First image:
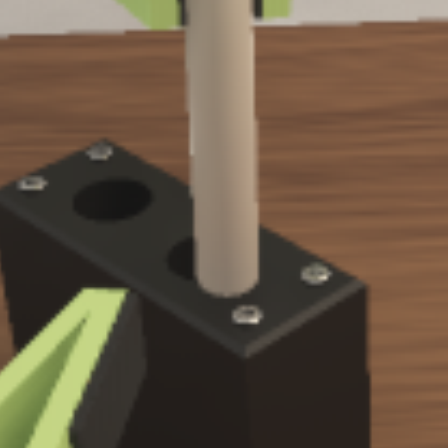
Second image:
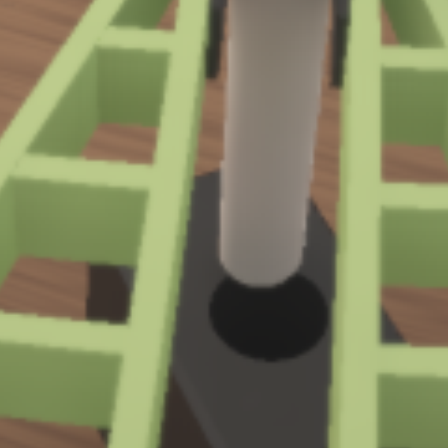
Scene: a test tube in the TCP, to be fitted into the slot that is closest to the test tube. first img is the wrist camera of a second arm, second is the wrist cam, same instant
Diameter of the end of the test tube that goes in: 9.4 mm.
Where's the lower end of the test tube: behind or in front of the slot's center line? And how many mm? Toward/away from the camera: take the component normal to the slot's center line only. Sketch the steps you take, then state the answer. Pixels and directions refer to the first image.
The first image: lower end at (228, 280), slot at (209, 256)
The second image: lower end at (260, 256), slot at (269, 312)
Let g be the gap along the axis, d the offset away from the first image's camera, and s the offset to the right in the first image
s ≈ 2.6 mm
In the first image it looks -3.8 mm out along the axis: 0.83 g + 0.56 d = -3.8
In the second image it looks 6.1 mm out along the axis: 0.59 g - 0.81 d + 0.07 s = 6.1
Solving: g = 0.2 mm, d = -7.1 mm
Final answer: in front, 7.1 mm

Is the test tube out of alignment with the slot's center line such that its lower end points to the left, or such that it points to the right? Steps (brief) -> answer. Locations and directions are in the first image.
Lower end at (228, 280)
30 mm back along its center line: (221, 105)
If it were straight, that would be at (214, 106)
The difference has a component of 7.5 px to the right
At about 7.14 px/mm, that's 7.5 / 7.14 = 1.1 mm
Its top leans asin(1.1 / 30) = 2° that way, so its lower end points to the left
Final answer: left

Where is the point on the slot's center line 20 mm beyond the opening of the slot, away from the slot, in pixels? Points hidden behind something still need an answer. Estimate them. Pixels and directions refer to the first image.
(199, 145)

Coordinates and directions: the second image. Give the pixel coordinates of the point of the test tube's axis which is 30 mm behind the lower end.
(274, 69)

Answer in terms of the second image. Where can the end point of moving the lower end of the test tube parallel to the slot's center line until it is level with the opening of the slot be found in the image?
(259, 258)

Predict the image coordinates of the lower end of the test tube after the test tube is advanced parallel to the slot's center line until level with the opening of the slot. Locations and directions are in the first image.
(228, 281)

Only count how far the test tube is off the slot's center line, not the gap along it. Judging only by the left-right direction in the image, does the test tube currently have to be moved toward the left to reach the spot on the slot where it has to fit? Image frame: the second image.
No

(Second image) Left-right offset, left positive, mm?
1.9 mm
